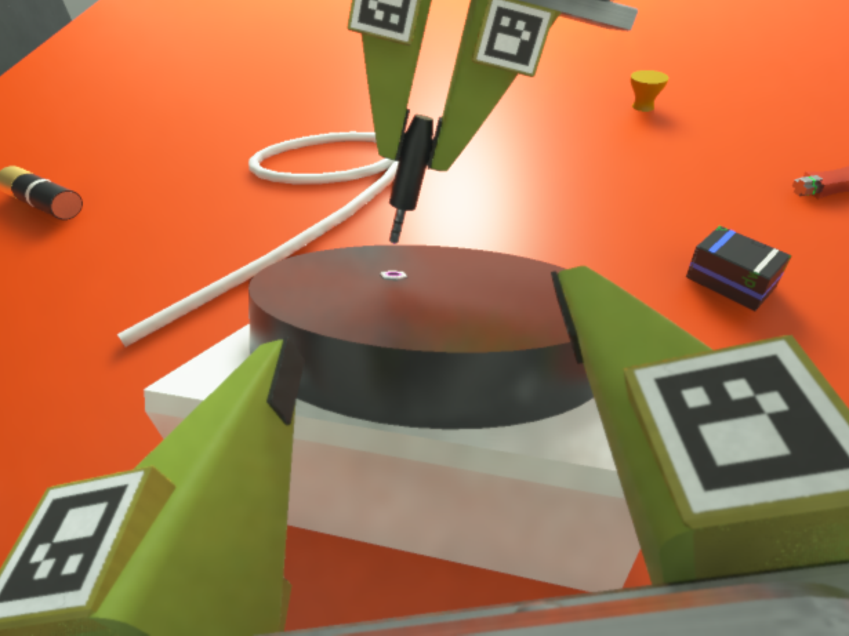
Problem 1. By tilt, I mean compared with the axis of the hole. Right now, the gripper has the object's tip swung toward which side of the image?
Left

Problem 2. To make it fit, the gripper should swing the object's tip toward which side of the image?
Right

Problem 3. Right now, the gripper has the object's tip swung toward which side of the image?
Left

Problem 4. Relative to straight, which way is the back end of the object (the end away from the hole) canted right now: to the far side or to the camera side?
Camera side

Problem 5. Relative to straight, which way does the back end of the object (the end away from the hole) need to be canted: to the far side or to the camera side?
Far side
